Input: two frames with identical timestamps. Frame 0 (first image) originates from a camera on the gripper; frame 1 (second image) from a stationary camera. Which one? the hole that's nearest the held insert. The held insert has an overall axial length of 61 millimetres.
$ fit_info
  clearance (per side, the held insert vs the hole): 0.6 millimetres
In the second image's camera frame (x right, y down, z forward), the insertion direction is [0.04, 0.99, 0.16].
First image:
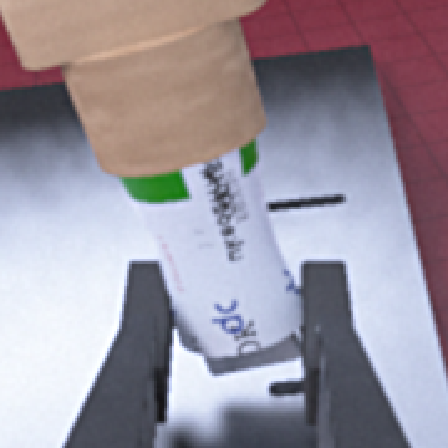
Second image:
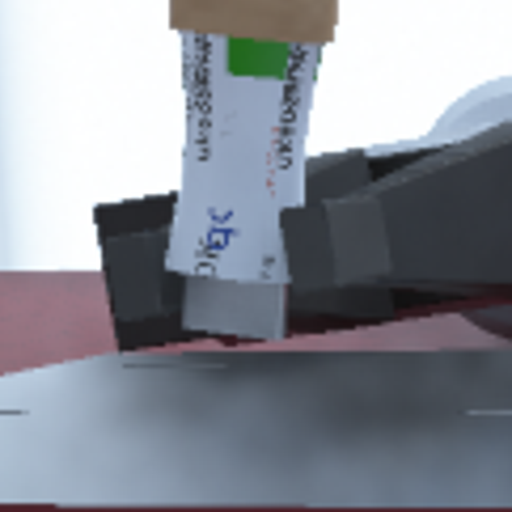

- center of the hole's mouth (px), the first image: (320, 385)
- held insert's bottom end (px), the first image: (255, 363)
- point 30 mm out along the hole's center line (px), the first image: (300, 200)
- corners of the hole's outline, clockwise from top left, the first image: (267, 381), (371, 372), (373, 388), (268, 397)
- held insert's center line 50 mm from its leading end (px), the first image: (144, 31)
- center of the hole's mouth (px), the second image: (175, 364)
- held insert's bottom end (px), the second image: (232, 333)
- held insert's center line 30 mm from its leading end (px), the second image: (248, 83)
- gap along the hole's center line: 3.9 mm
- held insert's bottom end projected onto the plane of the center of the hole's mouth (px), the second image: (234, 365)
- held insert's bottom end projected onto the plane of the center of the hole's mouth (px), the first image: (258, 384)
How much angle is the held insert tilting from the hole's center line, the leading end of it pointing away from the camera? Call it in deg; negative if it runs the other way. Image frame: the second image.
3
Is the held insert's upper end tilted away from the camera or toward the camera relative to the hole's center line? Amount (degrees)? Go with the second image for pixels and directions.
toward, 3°
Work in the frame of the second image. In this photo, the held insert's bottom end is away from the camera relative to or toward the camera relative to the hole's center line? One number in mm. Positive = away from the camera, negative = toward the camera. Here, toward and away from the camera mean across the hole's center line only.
-4.9
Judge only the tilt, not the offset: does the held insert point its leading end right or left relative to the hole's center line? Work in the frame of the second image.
left
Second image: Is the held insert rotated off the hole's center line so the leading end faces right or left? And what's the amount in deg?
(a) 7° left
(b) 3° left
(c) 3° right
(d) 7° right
a
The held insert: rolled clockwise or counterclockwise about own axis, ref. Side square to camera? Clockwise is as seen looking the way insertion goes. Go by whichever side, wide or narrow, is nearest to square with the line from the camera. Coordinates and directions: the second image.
clockwise
